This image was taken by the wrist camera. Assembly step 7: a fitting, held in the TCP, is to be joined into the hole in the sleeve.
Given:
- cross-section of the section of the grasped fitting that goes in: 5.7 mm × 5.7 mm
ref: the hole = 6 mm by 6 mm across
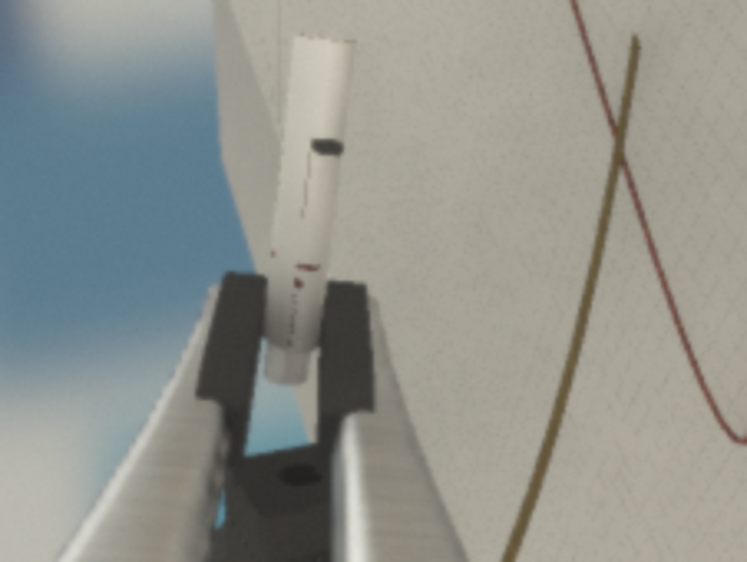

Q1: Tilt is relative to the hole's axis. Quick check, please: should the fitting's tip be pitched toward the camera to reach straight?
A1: No

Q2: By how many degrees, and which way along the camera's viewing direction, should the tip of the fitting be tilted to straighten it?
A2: 2.9° away from the camera

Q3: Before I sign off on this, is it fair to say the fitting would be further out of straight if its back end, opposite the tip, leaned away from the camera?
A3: Yes

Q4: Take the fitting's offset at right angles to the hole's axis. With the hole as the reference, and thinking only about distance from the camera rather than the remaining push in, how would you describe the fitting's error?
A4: Further from the camera than the target

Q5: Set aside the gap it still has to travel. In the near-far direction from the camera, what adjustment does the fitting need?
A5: Move it nearer the camera.

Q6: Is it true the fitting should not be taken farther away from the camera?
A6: Yes

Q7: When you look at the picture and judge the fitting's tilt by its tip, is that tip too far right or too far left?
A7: The tip is too far left.

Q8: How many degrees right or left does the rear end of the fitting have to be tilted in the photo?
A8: 7.9° left.

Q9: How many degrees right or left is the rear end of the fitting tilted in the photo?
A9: 7.9° right.

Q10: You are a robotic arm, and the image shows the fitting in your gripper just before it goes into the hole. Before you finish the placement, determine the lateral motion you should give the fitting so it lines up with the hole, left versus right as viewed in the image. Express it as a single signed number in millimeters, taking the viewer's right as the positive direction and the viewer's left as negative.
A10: +1.7 mm

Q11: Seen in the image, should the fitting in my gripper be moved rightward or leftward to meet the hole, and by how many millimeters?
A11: Rightward, 1.7 mm
